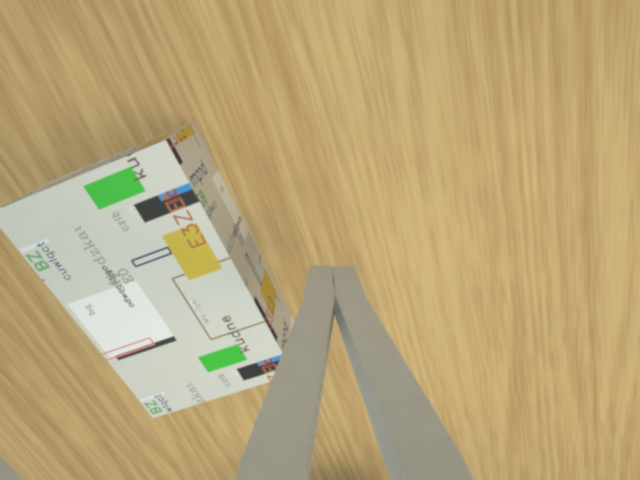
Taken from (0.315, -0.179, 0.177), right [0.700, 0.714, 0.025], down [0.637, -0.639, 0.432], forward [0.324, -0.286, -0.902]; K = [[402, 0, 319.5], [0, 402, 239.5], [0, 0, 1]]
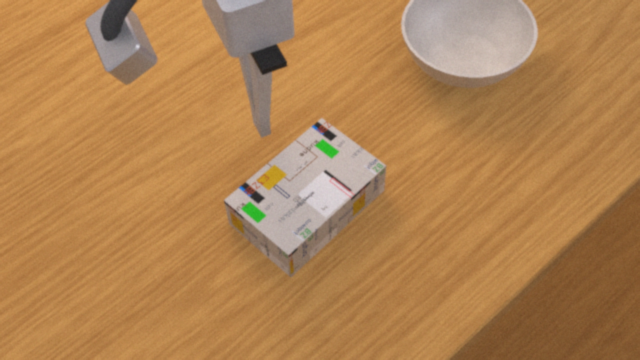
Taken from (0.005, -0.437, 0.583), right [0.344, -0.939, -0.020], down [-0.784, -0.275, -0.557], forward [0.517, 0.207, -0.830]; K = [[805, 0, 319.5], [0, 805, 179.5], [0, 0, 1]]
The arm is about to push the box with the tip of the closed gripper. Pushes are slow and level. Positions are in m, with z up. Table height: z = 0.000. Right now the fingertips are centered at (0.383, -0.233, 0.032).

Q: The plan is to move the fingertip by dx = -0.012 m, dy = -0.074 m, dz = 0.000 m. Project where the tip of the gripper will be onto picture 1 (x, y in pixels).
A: (198, 358)

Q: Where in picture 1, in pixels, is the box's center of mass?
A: (172, 279)

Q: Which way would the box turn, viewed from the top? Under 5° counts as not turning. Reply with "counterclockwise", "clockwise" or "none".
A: clockwise
